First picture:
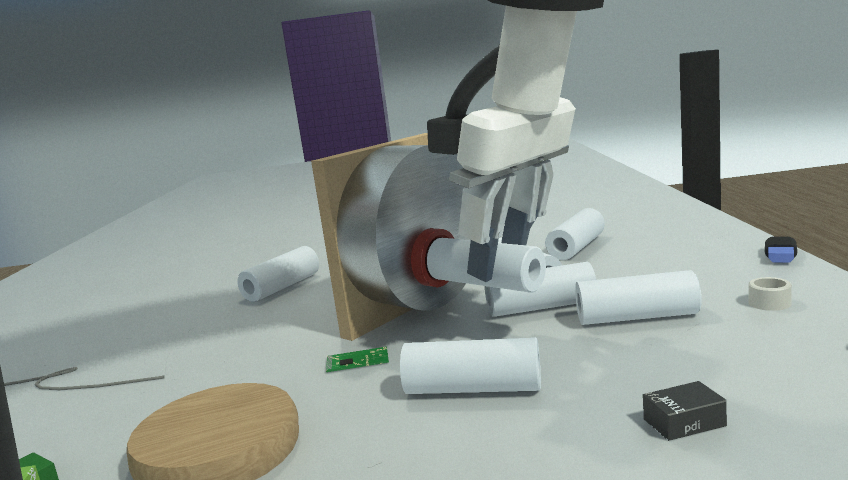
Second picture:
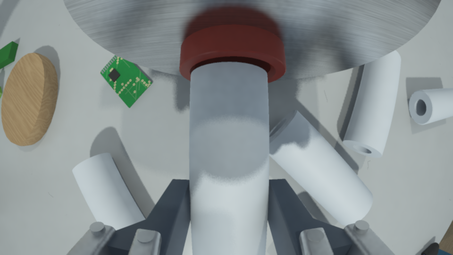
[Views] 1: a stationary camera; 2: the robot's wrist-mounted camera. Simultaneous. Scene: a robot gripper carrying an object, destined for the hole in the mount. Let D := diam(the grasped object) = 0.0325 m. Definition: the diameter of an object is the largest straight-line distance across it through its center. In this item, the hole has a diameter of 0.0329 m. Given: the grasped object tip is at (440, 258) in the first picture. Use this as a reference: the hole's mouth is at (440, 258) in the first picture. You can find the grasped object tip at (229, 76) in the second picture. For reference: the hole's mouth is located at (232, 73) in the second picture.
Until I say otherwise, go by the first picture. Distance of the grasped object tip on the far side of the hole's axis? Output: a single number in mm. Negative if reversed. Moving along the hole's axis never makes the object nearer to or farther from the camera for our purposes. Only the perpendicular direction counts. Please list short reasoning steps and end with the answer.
The first picture: tip at (440, 258), hole at (440, 258)
The second picture: tip at (229, 76), hole at (232, 73)
Let g be the gap along the axis, d the offset away from the first picture's camera, and s the offset downward in the first picture
s ≈ 0.2 mm
In the first picture it looks 0.1 mm out along the axis: 0.78 g + 0.63 d = 0.1
In the second picture it looks -1.6 mm across the axis (right is positive): 0.92 d - 0.39 s = -1.6
Solving: g = 1.5 mm, d = -1.7 mm
=> -1.7
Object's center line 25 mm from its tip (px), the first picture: (466, 261)
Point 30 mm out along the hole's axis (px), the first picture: (471, 261)
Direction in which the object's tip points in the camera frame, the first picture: [-0.76, -0.07, 0.65]
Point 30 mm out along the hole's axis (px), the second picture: (233, 144)
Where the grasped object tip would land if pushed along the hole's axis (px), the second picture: (229, 73)
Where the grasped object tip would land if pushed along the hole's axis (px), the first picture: (439, 258)
